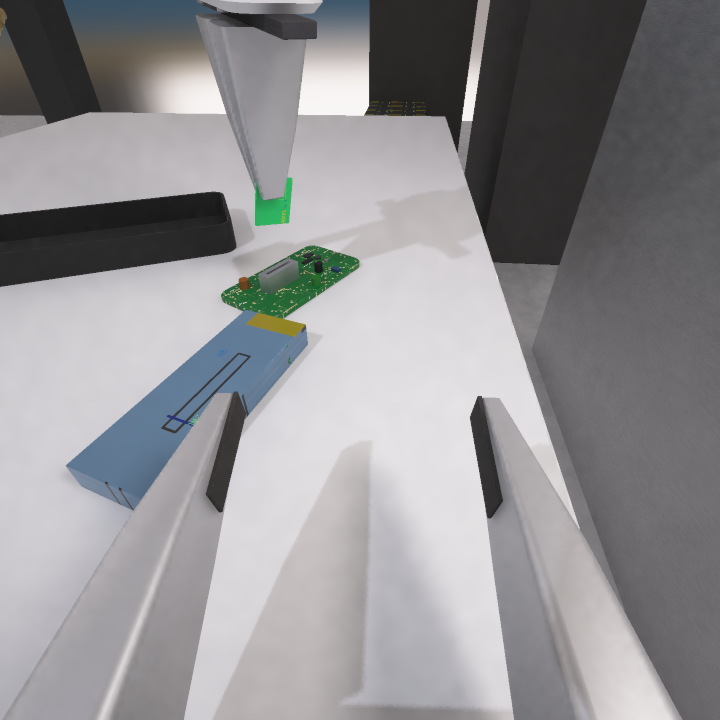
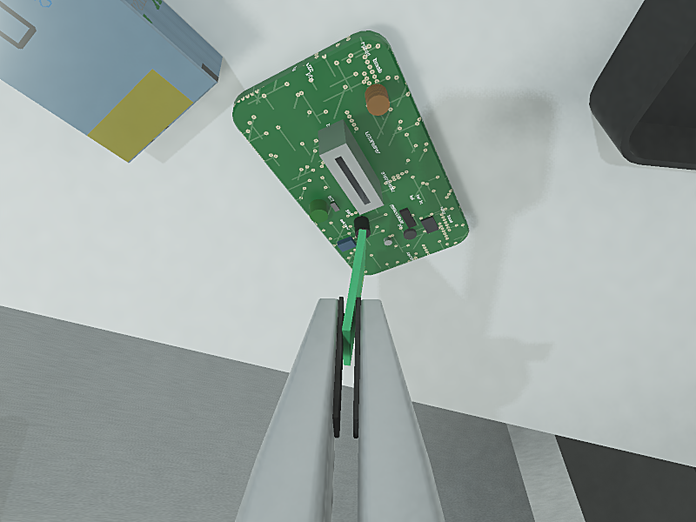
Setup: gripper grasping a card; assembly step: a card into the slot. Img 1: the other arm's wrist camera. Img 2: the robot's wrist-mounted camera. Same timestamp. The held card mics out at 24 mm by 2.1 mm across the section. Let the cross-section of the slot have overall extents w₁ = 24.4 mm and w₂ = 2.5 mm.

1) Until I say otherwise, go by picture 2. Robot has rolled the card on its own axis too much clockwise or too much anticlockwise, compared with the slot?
clockwise

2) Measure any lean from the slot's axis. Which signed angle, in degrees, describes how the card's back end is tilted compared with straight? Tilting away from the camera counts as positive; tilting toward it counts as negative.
+5°

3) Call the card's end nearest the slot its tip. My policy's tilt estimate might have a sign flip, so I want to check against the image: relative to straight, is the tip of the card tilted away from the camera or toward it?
The tip is tilted toward the camera.

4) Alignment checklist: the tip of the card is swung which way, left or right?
right

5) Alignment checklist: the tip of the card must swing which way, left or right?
left
